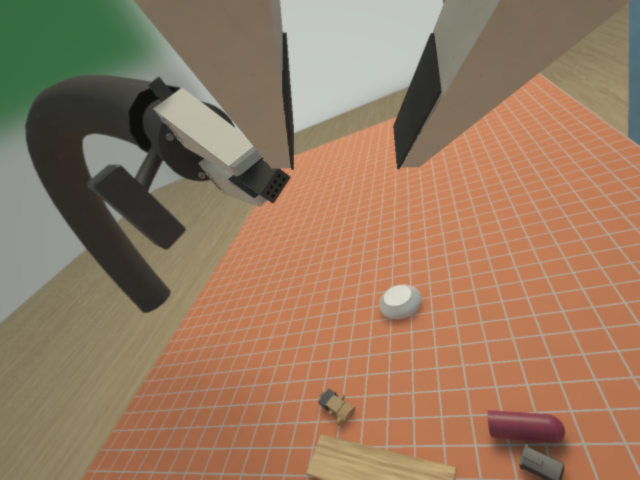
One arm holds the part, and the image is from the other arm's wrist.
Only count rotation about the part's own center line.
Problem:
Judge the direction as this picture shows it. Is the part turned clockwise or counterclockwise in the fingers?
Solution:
Counterclockwise
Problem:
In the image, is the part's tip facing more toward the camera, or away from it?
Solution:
Toward
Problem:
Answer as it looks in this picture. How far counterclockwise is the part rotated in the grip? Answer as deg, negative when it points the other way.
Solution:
18.2
